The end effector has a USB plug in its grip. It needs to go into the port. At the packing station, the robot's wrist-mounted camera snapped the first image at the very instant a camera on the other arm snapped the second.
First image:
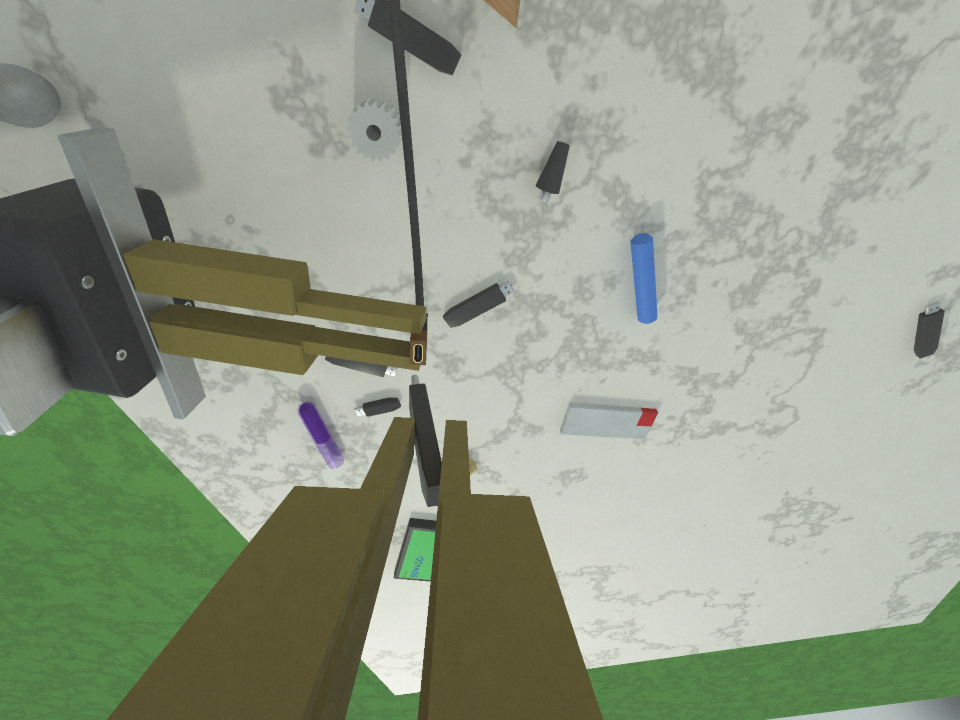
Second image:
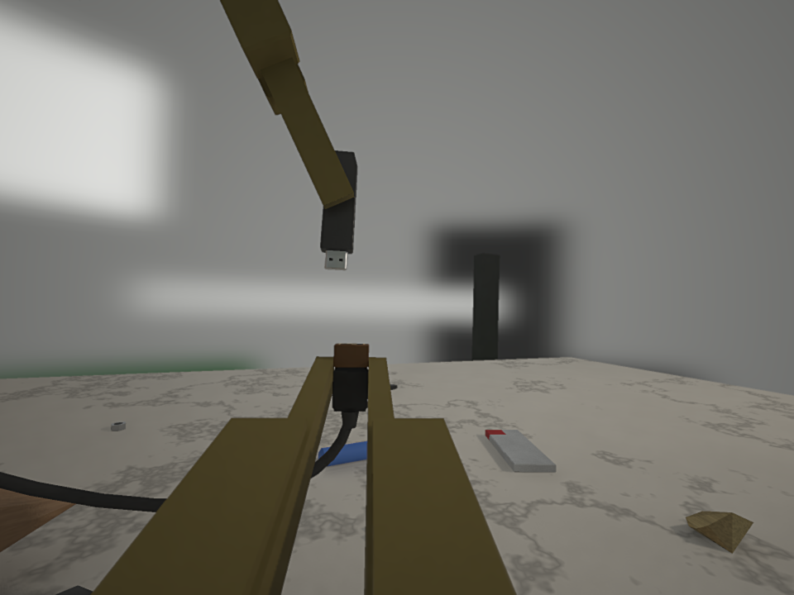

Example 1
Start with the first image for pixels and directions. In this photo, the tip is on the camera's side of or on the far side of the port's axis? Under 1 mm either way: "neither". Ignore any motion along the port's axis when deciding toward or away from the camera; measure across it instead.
camera's side
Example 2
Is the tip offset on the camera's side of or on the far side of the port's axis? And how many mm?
6.8 mm to the camera's side
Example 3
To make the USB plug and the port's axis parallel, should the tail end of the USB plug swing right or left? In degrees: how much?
9° left
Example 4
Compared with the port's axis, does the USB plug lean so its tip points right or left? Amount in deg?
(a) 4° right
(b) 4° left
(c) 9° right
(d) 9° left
d
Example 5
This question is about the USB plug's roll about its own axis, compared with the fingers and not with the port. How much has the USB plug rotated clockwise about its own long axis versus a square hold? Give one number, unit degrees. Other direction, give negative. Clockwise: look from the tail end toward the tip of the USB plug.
0
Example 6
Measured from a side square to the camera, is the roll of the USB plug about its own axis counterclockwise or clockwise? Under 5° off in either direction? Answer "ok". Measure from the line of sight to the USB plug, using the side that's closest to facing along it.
clockwise
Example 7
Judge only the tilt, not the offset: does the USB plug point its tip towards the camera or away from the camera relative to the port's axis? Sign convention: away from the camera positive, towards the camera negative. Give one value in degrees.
-1
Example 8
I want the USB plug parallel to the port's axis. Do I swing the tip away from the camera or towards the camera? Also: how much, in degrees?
1° away
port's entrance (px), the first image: (418, 353)
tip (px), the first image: (414, 383)
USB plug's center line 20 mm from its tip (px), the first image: (422, 423)
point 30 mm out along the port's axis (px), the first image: (415, 402)
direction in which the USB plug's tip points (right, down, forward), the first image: [-0.23, -0.61, 0.76]
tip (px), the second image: (335, 269)
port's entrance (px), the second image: (352, 344)
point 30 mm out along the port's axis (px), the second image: (354, 263)
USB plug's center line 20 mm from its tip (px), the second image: (338, 218)
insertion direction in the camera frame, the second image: [-0.02, 1.00, -0.05]
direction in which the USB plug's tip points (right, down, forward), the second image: [-0.03, 0.98, -0.20]
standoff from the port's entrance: 27.4 mm
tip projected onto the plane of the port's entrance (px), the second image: (333, 343)
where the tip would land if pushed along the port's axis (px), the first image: (417, 339)
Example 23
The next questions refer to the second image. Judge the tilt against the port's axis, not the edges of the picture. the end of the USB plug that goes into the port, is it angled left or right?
left
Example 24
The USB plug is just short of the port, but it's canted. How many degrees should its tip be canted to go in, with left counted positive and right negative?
-2°
